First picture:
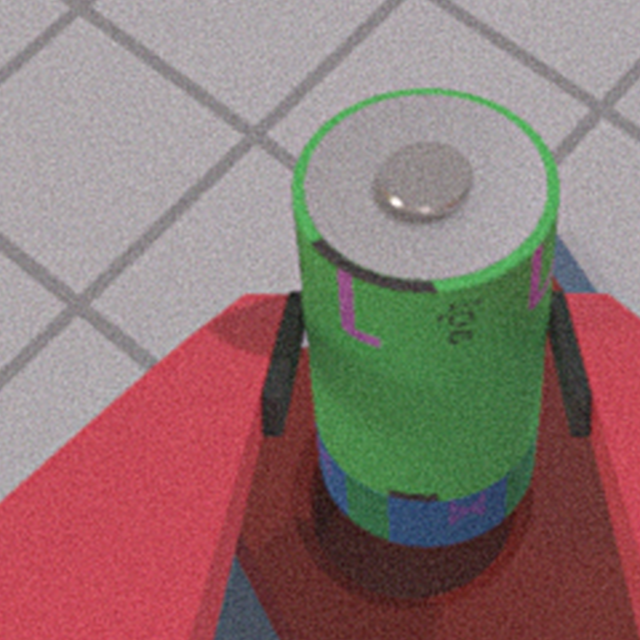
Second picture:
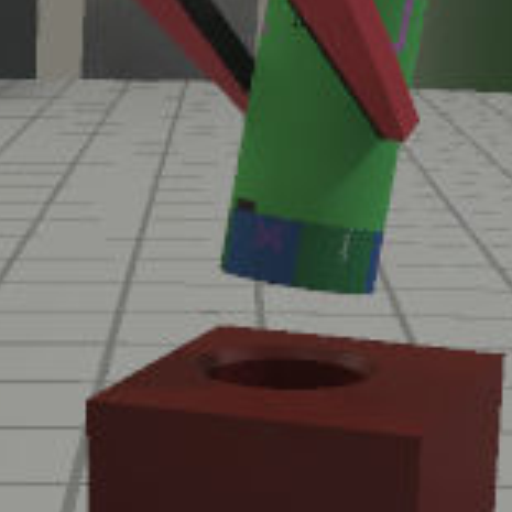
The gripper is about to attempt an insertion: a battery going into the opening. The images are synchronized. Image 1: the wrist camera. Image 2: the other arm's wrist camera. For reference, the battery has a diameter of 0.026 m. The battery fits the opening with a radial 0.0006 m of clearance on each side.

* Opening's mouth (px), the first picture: (412, 491)
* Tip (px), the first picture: (427, 451)
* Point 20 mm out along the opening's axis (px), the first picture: (411, 433)
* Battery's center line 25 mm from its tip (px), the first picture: (426, 332)
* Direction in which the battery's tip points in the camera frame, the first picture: [0.00, 0.60, 0.80]
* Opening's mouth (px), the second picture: (286, 366)
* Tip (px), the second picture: (296, 282)
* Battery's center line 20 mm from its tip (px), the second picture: (316, 163)
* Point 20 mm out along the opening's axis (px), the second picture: (291, 249)
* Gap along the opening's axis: 14.7 mm
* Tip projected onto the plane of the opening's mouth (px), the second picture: (293, 368)
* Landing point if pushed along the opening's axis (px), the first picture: (427, 493)
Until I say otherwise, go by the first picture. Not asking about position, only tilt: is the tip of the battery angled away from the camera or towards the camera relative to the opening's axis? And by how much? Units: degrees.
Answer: 10 degrees towards
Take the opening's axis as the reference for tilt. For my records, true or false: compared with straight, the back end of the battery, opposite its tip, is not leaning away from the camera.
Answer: False
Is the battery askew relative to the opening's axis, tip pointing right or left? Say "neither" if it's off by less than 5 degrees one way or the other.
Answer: neither
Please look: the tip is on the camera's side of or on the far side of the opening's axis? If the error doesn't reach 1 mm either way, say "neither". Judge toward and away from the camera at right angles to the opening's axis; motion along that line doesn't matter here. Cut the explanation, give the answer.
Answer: neither
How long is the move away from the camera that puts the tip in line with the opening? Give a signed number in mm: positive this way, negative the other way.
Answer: +0.3
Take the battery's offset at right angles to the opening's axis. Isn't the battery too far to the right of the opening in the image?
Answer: Yes
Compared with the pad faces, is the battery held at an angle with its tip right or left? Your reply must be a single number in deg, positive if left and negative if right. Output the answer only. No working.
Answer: 0
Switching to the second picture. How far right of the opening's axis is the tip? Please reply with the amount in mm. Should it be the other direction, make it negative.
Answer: +1.1
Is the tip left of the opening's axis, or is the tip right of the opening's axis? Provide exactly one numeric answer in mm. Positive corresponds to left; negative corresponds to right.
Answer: -1.1
